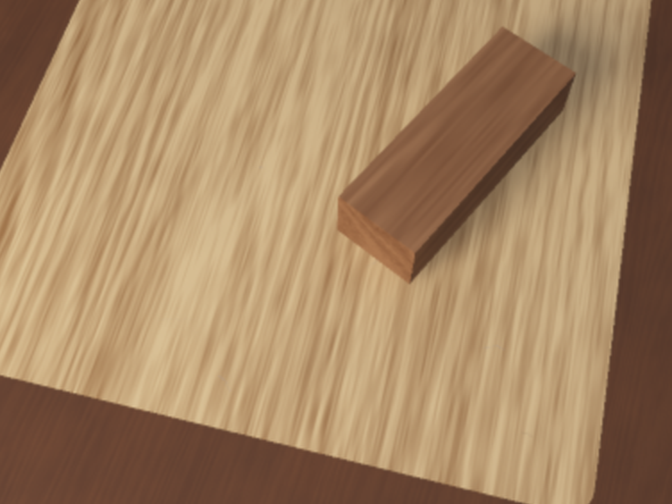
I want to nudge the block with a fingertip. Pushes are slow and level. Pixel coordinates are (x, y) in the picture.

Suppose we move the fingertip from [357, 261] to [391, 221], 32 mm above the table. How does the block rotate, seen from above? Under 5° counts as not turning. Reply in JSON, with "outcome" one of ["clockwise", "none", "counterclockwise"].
{"outcome": "none"}
